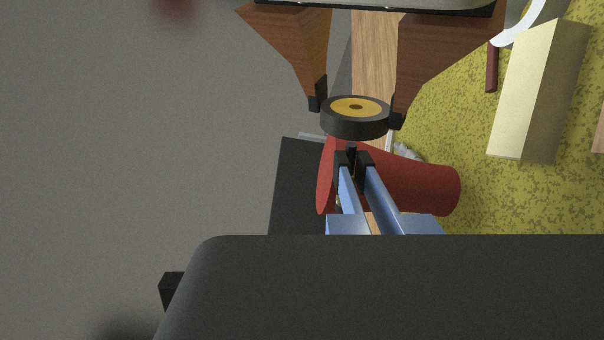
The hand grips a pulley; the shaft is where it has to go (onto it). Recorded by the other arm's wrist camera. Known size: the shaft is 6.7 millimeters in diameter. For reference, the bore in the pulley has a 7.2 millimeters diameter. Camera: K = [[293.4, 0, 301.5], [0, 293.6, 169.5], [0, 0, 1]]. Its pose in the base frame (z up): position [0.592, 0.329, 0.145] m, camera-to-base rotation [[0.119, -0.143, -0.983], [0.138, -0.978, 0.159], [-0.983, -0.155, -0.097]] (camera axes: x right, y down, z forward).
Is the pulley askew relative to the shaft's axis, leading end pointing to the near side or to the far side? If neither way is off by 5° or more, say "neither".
neither
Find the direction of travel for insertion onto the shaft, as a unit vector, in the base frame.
[-0.67, -0.72, -0.17]
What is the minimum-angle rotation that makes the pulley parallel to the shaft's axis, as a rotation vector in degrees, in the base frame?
[0, 0, -1]
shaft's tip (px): (351, 144)
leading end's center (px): (353, 126)
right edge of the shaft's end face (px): (357, 145)
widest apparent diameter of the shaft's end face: 12 px
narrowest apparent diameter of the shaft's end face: 6 px
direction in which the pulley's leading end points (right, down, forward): [-0.01, 0.83, 0.55]
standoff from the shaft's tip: 12 mm
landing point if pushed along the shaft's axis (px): (351, 144)
